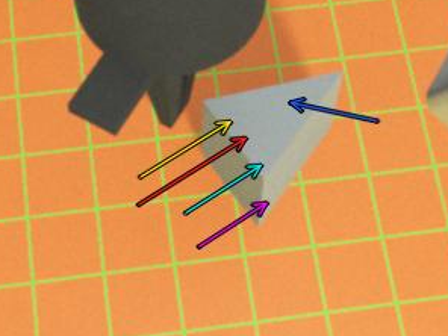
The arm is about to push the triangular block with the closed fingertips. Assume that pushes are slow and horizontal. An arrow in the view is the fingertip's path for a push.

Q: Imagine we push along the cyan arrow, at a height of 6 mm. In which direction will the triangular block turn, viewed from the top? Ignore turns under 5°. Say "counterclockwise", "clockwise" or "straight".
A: straight

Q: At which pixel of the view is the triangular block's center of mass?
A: (267, 143)

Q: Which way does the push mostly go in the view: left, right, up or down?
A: right

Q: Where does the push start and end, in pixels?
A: From (185, 213) to (260, 165)
